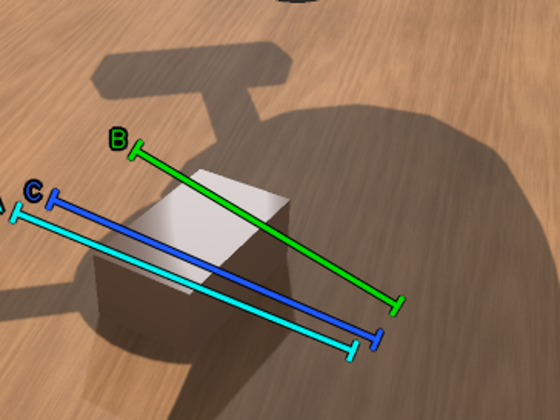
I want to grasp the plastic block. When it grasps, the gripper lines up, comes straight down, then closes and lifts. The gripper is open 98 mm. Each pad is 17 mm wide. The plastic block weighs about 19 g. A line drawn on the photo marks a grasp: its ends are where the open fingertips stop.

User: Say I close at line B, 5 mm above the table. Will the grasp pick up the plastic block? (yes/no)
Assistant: no
